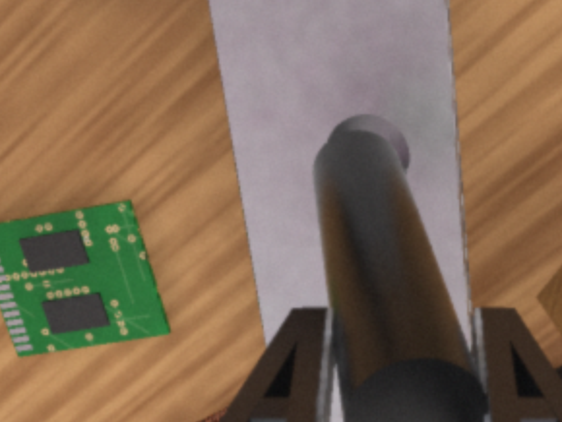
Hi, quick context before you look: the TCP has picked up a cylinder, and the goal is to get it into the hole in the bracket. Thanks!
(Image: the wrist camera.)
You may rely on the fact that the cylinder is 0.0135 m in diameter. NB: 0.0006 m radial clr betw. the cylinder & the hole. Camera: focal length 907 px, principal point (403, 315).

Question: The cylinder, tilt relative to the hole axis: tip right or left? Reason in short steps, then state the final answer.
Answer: Tip at (357, 173)
50 mm back along its center line: (399, 348)
If it were straight, that would be at (301, 291)
The difference has a component of 94.9 px right
At about 9.78 px/mm, that's 94.9 / 9.78 = 9.7 mm
Its back end leans asin(9.7 / 50) = 11° that way, so its tip points left
Final answer: Left

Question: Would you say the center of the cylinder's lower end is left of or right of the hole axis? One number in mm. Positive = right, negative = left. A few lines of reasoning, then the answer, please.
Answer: Tip at (357, 173), hole at (366, 157)
Gap along the axis ≈ 18.5 mm
Pushed straight in, it lands at (369, 147)
Its miss has a component of 2.6 px right
Scale that way ≈ 5.86 px/mm
Offset = 2.6 / 5.86 = 0.4 mm
Final answer: 0.4

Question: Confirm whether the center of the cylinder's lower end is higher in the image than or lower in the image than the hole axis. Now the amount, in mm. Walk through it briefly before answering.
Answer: Tip at (357, 173), hole at (366, 157)
Gap along the axis ≈ 18.5 mm
Pushed straight in, it lands at (369, 147)
Its miss has a component of 10.0 px up in the image
Scale that way ≈ 5.83 px/mm
Offset = 10.0 / 5.83 = 1.7 mm
Final answer: Higher, 1.7 mm

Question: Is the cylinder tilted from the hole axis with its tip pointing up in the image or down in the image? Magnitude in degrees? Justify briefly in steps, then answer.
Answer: Tip at (357, 173)
50 mm back along its center line: (399, 348)
If it were straight, that would be at (301, 291)
The difference has a component of 59.6 px down in the image
At about 9.05 px/mm, that's 59.6 / 9.05 = 6.6 mm
Its back end leans asin(6.6 / 50) = 8° that way, so its tip points up in the image
Final answer: Up, 8 degrees

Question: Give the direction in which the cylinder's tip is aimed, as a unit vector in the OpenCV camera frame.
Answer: [-0.13, -0.50, 0.86]

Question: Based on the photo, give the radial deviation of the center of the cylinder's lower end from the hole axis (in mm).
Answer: 1.8 mm
